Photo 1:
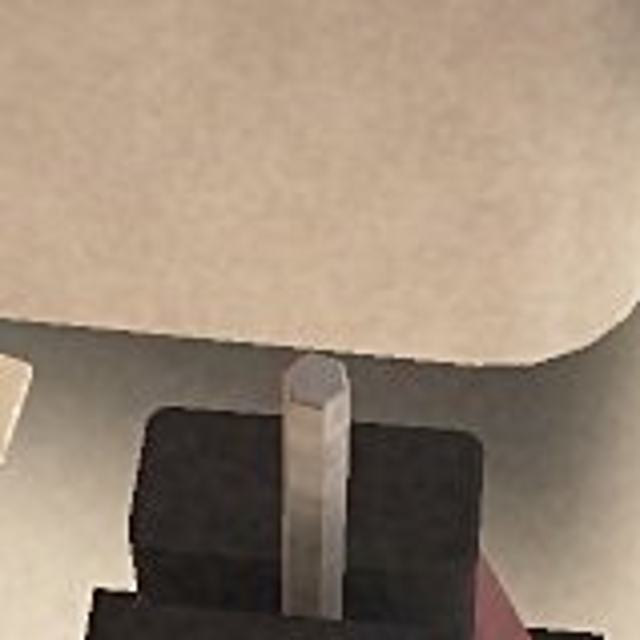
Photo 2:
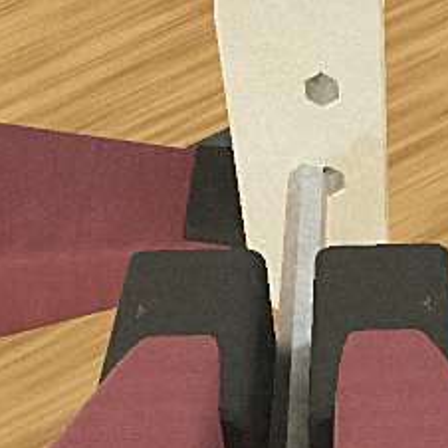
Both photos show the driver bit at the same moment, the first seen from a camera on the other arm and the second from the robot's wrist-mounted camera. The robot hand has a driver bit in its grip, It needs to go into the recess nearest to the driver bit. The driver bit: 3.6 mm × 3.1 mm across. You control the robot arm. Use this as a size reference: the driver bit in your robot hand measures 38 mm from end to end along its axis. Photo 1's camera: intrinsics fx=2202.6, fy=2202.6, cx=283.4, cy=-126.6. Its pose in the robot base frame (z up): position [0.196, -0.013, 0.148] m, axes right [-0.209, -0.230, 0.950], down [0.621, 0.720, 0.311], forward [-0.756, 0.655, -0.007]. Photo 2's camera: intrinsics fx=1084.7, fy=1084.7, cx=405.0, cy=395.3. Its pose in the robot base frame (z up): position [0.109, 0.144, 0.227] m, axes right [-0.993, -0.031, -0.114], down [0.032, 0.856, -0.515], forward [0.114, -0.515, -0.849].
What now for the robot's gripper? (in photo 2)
Turn the driver bit 11° clockwise, as seen from its rear end. Shift the driver bit 0.9 mm right and 0.5 mm to the far side. Then slide it straight in.
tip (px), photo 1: (316, 379)
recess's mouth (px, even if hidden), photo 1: (309, 173)
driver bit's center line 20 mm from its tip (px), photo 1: (312, 573)
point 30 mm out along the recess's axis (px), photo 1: (303, 508)
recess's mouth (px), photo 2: (321, 91)
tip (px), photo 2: (308, 178)
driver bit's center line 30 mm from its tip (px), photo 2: (295, 429)
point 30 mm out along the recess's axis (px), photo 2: (314, 289)
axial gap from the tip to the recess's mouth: 15.6 mm
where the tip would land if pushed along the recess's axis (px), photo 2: (312, 86)
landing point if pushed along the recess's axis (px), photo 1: (320, 189)
